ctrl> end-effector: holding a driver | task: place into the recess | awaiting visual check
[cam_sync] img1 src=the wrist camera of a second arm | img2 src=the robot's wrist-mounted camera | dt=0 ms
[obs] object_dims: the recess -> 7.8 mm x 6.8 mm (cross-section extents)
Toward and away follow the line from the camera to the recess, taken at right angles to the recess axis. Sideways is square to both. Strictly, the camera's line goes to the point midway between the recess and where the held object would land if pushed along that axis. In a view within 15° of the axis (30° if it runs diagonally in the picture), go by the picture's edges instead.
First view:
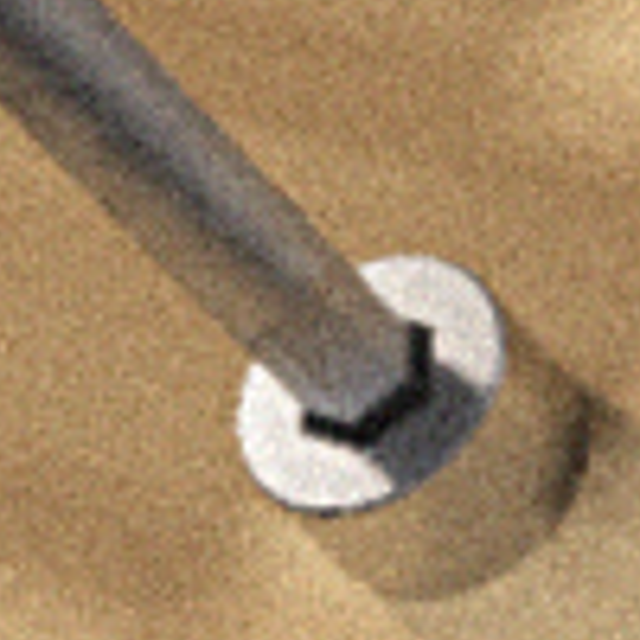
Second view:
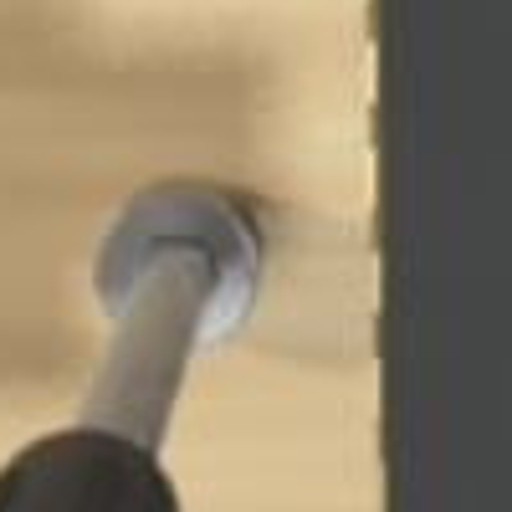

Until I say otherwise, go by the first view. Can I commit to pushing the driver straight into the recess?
Yes. It's lined up and straight, so slide it straight in.
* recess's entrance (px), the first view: (366, 380)
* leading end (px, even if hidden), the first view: (357, 369)
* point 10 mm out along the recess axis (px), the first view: (271, 284)
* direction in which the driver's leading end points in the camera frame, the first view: [0.60, 0.54, 0.58]
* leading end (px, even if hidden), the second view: (176, 278)
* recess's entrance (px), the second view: (176, 275)
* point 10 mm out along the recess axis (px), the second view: (166, 301)
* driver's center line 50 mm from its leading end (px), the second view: (118, 431)
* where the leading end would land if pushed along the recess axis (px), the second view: (178, 275)
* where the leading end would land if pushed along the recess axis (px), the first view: (369, 380)
